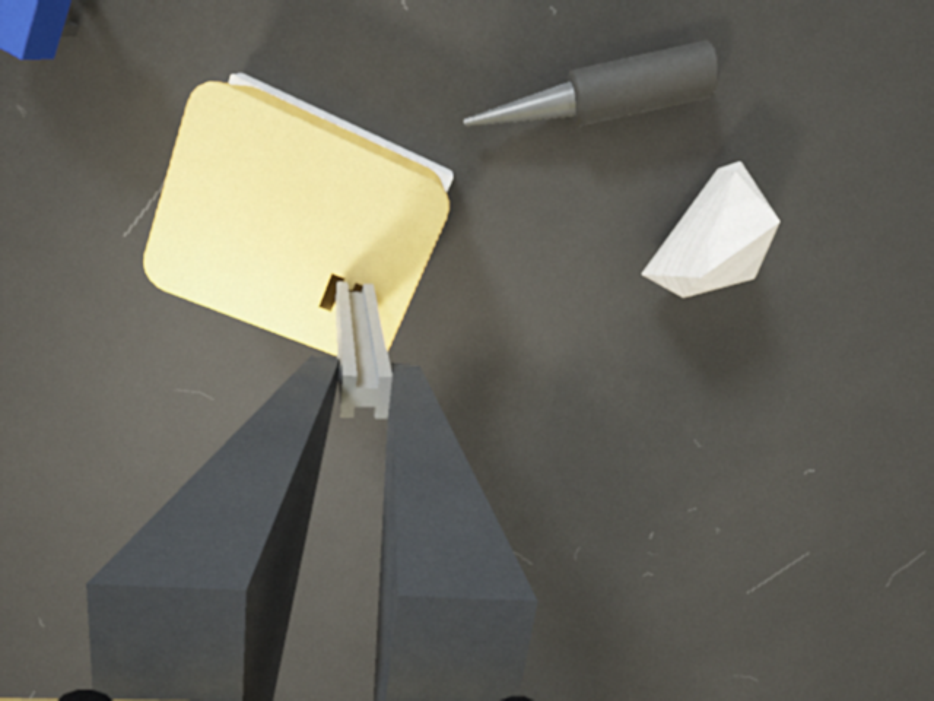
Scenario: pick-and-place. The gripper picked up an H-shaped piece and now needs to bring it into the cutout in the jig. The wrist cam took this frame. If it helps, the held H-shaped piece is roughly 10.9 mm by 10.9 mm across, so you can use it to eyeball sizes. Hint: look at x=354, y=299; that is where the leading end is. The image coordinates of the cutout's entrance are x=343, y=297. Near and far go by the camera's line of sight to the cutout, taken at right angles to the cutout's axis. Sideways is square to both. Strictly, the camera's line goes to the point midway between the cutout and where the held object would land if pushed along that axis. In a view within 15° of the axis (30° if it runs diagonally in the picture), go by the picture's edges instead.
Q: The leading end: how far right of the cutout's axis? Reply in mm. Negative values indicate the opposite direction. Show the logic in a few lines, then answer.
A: Leading end at x=354, y=299, cutout at x=343, y=297
Gap along the axis ≈ 2.1 mm
Pushed straight in, it lands at x=354, y=297
Its miss has a component of 11.0 px right
Scale that way ≈ 3.24 px/mm
Offset = 11.0 / 3.24 = 3.4 mm
Answer: 3.4

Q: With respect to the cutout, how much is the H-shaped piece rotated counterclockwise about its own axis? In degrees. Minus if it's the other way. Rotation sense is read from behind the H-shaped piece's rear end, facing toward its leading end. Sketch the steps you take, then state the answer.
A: Across its leading end, its midline runs from x=336, y=298 to x=371, y=300
Matched to the cutout, that would run from x=337, y=293 to x=370, y=305
So it's rolled about 17° counterclockwise
Answer: 17

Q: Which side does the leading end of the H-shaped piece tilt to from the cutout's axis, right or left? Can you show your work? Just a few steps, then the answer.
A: Leading end at x=354, y=299
50 mm back along its center line: x=363, y=374
If it were straight, that would be at x=334, y=362
The difference has a component of 30.9 px right
At about 4.23 px/mm, that's 30.9 / 4.23 = 7.3 mm
Its rear end leans asin(7.3 / 50) = 8° that way, so its leading end points left
Answer: left

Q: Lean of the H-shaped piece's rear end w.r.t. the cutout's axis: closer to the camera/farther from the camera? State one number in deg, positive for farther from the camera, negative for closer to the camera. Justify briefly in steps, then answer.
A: Leading end at x=354, y=299
50 mm back along its center line: x=363, y=374
If it were straight, that would be at x=334, y=362
The difference has a component of 3.9 px farther from the camera
At about 3.82 px/mm, that's 3.9 / 3.82 = 1.0 mm
Its rear end leans asin(1.0 / 50) = 1° that way, so its leading end points closer to the camera
Answer: 1
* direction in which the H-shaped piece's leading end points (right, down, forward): [-0.20, -0.43, 0.88]
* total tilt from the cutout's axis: 8°
